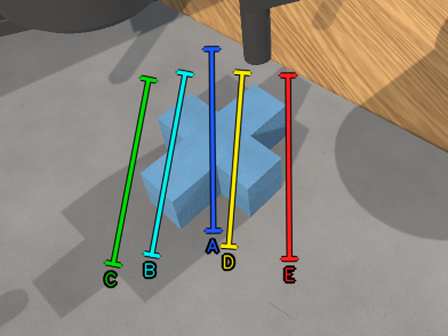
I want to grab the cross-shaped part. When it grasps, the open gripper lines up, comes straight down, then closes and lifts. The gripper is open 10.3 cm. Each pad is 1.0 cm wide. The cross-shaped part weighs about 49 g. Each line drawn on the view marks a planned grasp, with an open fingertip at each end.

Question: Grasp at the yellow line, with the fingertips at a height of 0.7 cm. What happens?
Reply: It's held firmly, and lifts cleanly.
